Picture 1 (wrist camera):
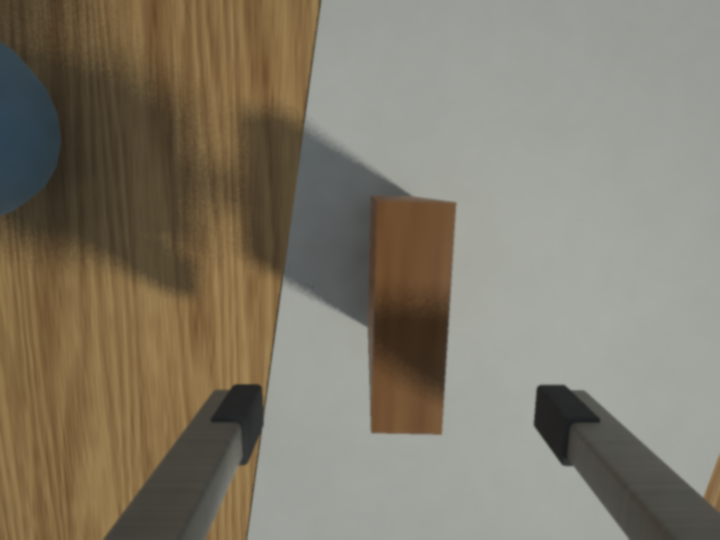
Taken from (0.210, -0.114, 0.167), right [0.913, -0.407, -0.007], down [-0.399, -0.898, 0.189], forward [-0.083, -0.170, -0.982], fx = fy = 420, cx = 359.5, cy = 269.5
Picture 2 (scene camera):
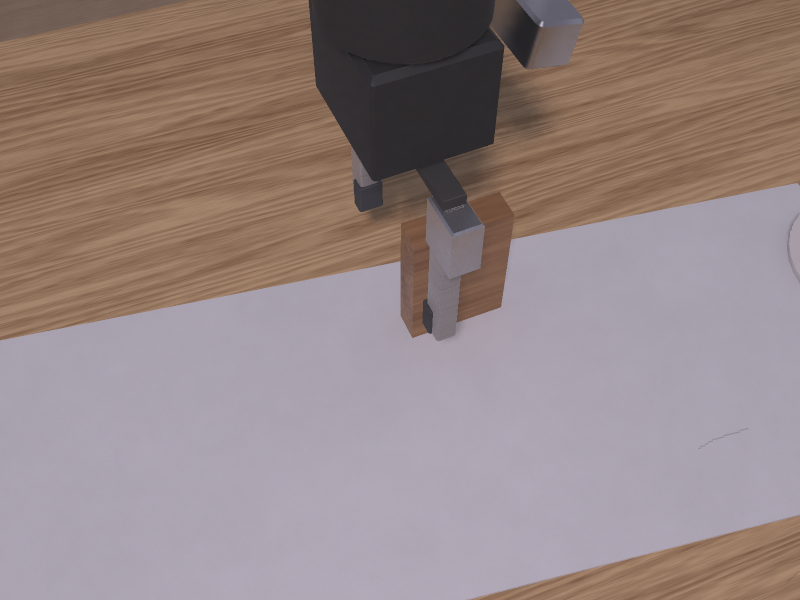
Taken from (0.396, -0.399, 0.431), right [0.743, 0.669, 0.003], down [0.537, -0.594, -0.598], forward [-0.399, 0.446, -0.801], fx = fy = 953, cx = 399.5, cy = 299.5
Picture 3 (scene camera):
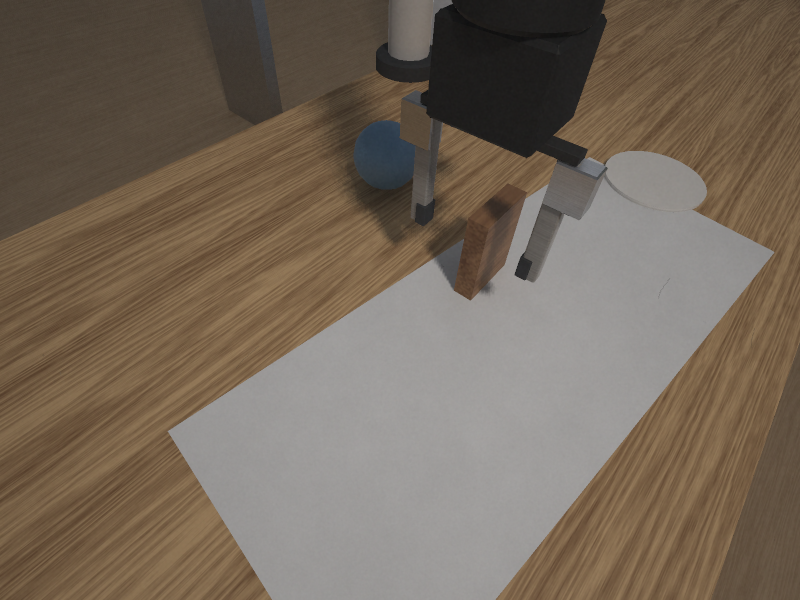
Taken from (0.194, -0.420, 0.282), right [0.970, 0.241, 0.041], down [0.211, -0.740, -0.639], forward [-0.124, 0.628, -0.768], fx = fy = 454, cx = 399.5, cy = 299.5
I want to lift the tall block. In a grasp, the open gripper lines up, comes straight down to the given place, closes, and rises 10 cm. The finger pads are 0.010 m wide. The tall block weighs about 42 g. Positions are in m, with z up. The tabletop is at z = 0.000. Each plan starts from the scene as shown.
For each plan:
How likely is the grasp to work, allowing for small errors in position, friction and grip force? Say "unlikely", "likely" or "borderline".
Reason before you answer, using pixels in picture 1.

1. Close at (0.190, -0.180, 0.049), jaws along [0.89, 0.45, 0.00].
Open fingertips: (312, 500) and (471, 324)
Their height above the table: 0.049 m
Way in: clear.
The fingers overlap it by 0.028 m from their tips.
They only catch its edge, so the first finger pushes it aside.
Answer: unlikely

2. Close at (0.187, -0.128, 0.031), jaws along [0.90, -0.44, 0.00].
Open fingertips: (198, 255) and (429, 262)
Their height above the table: 0.031 m
Way in: clear.
The fingers overlap it by 0.046 m from their tips.
Width at the pads: 0.033 m
Once gripped, the pads press on it head-on.
Weight: about 42 g
Center of mass: (397, 285), 0.006 m horizontally from the middle of where it's gripped
The pads can hold that.
Answer: likely

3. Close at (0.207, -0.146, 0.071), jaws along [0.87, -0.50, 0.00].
Open fingertips: (246, 301) and (562, 332)
Their height above the table: 0.071 m
Way in: clear.
The fingers overlap it by 0.006 m from their tips.
Width at the pads: 0.017 m
Once gripped, the pads press on it head-on.
Weight: about 42 g
Center of mass: (397, 285), 0.001 m horizontally from the middle of where it's gripped
The pads can hold that.
Answer: likely

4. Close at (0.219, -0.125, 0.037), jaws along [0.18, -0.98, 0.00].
Open fingertips: (329, 101) and (466, 307)
Their height above the table: 0.037 m
Way in: clear.
The fingers overlap it by 0.040 m from their tips.
They meet a corner or a slope.
That's too steep for friction to hold.
Answer: unlikely

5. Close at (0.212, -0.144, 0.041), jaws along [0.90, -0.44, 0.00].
Open fingertips: (284, 274) and (531, 282)
Their height above the table: 0.041 m
Way in: clear.
The fingers overlap it by 0.036 m from their tips.
Width at the pads: 0.016 m
Once gripped, the pads press on it head-on.
Weight: about 42 g
Center of mass: (397, 285), 0.003 m horizontally from the middle of where it's gripped
The pads can hold that.
Answer: likely

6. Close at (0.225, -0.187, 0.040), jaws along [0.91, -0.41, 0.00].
Open fingertips: (378, 378) and (613, 379)
Their height above the table: 0.040 m
Way in: a finger hits the tall block at (381, 425).
Answer: unlikely

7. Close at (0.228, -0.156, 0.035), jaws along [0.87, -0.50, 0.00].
Open fingertips: (348, 274) and (581, 298)
Their height above the table: 0.035 m
Way in: clear.
The fingers overlap it by 0.042 m from their tips.
Width at the pads: 0.028 m
Once gripped, the pads press on it head-on.
Weight: about 42 g
Center of mass: (397, 285), 0.001 m horizontally from the middle of where it's gripped
The pads can hold that.
Answer: likely

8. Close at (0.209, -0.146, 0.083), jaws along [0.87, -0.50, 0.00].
Open fingertips: (237, 314) and (594, 349)
Their height above the table: 0.083 m
Way in: clear.
Between the pads: nothing. They close 0.005 m short of it.
Answer: unlikely
